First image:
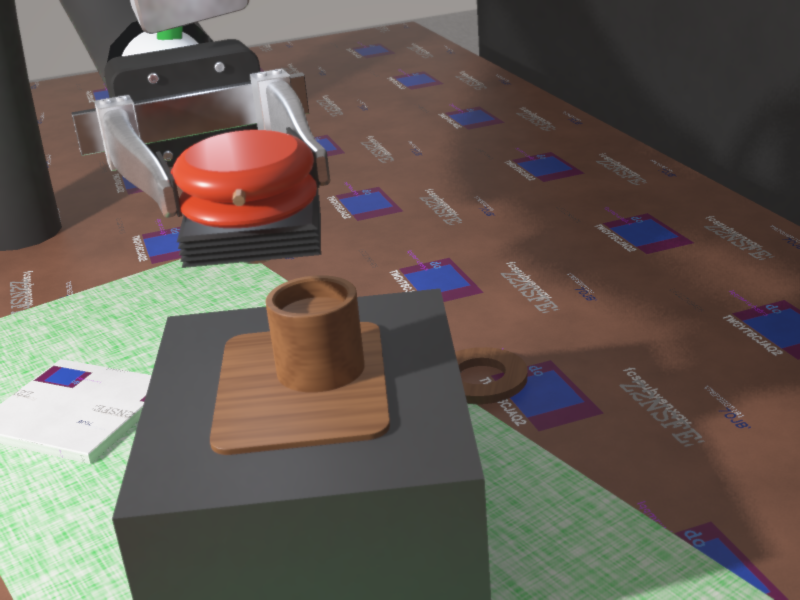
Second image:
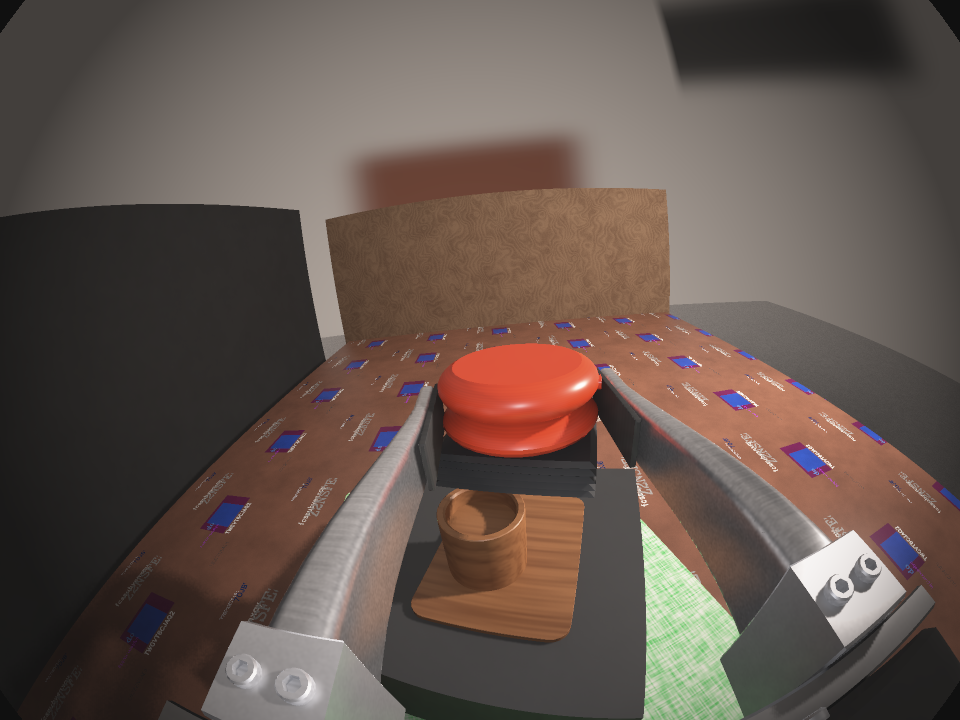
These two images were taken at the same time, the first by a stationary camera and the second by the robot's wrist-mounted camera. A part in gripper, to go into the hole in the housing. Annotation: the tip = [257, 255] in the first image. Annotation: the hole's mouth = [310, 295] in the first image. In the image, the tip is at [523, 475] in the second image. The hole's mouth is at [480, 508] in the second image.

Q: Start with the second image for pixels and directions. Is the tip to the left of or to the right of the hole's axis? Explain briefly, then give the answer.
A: Tip at [523, 475], hole at [480, 508]
Gap along the axis ≈ 21.6 mm
Pushed straight in, it lands at [525, 512]
Its miss has a component of 44.6 px right
Scale that way ≈ 2.24 px/mm
Offset = 44.6 / 2.24 = 19.9 mm
Final answer: Right
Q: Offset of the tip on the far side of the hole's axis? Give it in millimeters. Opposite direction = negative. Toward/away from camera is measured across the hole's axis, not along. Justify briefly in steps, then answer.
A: The second image: tip at [523, 475], hole at [480, 508]
The first image: tip at [257, 255], hole at [310, 295]
Let g be the gap along the axis, d the offset away from the second image's camera, and s the offset to the right in the second image
s ≈ 19.9 mm
In the second image it looks 11.1 mm out along the axis: 0.74 g + 0.67 d - 0.05 s = 11.1
In the first image it looks 19.9 mm out along the axis: 0.9 g - 0.43 d - 0.1 s = 19.9
Solving: g = 21.6 mm, d = -5.8 mm
Final answer: -5.8
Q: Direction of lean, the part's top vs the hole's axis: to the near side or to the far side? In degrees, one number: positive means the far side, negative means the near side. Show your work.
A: If it were straight, the part would be seen about 52° from end-on
It's seen about 54° from end-on
Its top leans 54 - 52 = 2° to the far side, so its tip points to the near side
Final answer: 2
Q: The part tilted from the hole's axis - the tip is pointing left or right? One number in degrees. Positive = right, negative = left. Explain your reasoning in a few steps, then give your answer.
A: Tip at [523, 475]
30 mm back along its center line: [520, 409]
If it were straight, that would be at [520, 410]
The difference has a component of 0.1 px right
At about 2.7 px/mm, that's 0.1 / 2.7 = 0.0 mm
Its top leans asin(0.0 / 30) = 0° that way
Final answer: 0
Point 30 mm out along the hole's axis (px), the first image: [302, 233]
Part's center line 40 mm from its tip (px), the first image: [244, 169]
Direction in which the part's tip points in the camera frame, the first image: [0.07, 0.87, 0.49]
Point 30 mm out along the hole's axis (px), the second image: [473, 455]
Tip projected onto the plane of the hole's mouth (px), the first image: [264, 300]
